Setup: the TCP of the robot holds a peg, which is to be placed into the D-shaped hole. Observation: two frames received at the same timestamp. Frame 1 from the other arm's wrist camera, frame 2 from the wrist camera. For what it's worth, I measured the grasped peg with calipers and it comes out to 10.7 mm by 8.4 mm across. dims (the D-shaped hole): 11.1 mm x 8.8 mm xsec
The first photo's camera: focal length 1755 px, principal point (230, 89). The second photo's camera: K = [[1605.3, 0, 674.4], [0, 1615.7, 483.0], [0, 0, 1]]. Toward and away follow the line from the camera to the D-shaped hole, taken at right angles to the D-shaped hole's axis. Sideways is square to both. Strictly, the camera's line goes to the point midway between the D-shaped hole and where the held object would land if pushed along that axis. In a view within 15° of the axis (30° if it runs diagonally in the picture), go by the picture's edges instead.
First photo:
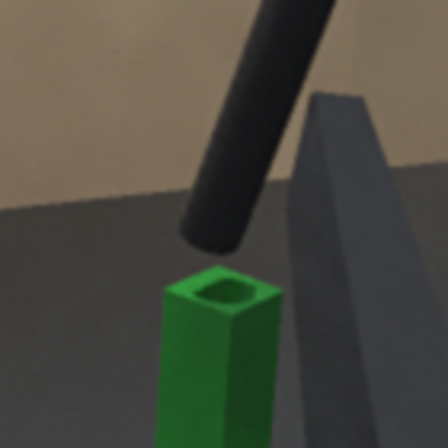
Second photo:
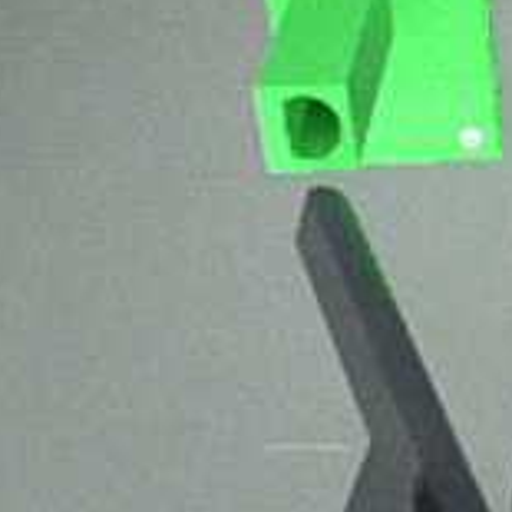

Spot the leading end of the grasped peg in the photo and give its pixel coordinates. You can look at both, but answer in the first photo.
(209, 234)
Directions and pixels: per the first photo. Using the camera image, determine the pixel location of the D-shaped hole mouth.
(224, 289)
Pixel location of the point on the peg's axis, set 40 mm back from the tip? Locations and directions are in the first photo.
(288, 26)
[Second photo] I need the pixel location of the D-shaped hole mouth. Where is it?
(306, 128)
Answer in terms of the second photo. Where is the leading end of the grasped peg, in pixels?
(320, 218)
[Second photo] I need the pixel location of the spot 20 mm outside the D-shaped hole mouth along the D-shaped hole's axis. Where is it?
(286, 189)
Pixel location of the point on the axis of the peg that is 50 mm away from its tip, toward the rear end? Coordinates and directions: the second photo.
(394, 399)
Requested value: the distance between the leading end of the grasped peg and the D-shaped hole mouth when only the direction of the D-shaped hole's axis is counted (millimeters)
13.2 mm
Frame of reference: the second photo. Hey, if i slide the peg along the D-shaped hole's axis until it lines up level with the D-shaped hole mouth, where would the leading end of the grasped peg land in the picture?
(331, 177)
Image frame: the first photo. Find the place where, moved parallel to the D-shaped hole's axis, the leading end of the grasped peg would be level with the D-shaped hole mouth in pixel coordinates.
(204, 309)
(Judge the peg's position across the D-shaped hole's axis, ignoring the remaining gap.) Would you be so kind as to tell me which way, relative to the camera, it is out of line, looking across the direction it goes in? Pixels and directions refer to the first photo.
Toward the camera
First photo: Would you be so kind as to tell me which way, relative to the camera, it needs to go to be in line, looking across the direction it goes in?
Away from the camera
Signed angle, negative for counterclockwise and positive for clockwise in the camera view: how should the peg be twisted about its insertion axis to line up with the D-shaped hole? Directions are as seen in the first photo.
-22°
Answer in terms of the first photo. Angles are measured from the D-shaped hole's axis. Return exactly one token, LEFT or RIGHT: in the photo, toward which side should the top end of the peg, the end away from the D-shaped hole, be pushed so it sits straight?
LEFT
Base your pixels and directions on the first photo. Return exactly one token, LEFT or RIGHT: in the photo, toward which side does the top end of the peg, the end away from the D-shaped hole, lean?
RIGHT
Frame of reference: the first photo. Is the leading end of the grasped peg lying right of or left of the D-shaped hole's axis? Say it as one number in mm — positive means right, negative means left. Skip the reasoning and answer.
-3.1
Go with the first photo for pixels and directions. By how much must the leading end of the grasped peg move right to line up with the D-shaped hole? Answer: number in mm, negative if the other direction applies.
3.1
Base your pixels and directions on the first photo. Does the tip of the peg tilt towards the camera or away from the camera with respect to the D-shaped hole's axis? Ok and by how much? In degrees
Away, 13 deg
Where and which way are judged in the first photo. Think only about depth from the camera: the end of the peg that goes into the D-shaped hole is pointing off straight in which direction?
Away from the camera
